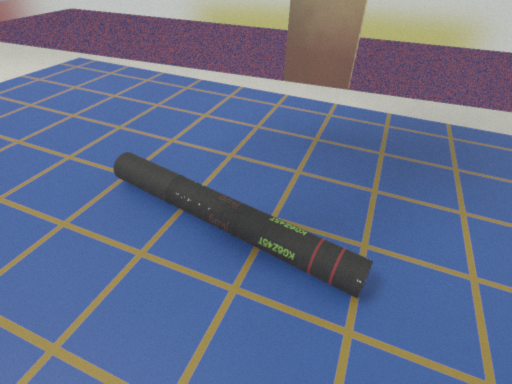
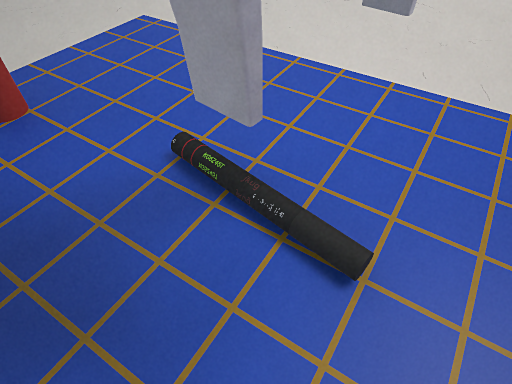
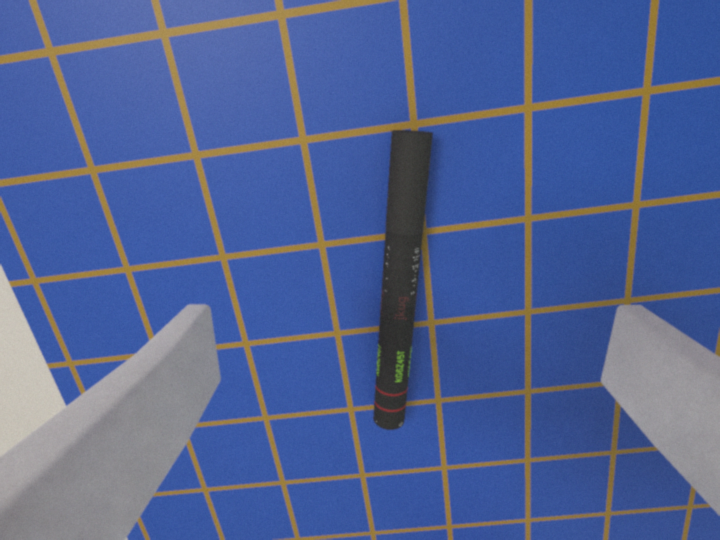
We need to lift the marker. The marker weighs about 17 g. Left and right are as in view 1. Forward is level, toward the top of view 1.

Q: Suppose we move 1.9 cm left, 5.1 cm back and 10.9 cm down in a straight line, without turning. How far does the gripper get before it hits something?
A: About 9.4 cm
